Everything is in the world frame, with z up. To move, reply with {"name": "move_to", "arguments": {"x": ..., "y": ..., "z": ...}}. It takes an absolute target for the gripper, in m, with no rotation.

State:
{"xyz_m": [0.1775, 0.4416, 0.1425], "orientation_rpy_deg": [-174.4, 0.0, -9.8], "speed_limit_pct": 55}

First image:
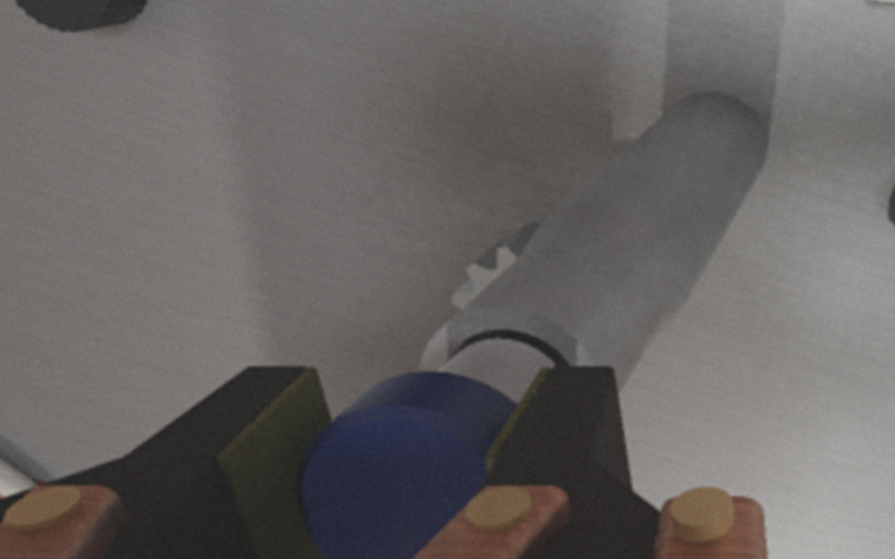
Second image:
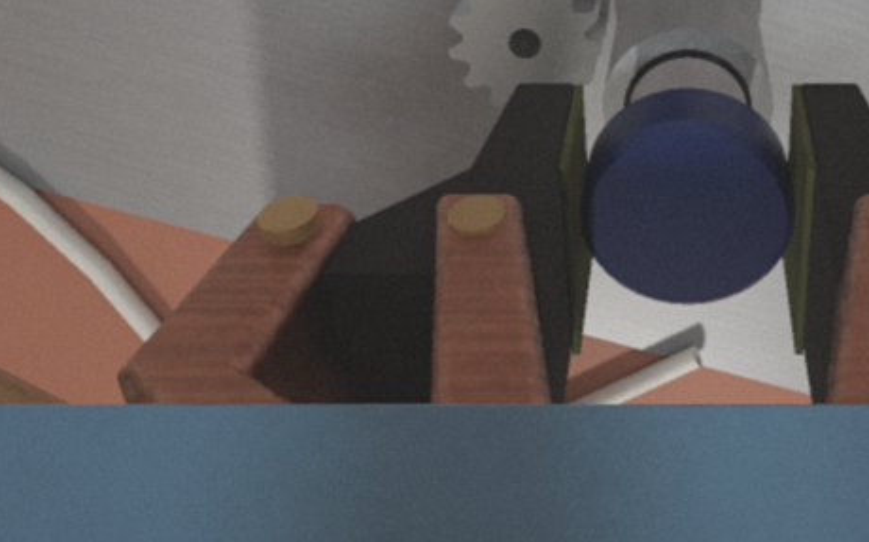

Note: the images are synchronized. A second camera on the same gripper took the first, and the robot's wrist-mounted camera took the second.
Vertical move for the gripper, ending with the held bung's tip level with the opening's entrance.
{"name": "move_to", "arguments": {"x": 0.1775, "y": 0.4416, "z": 0.1412}}
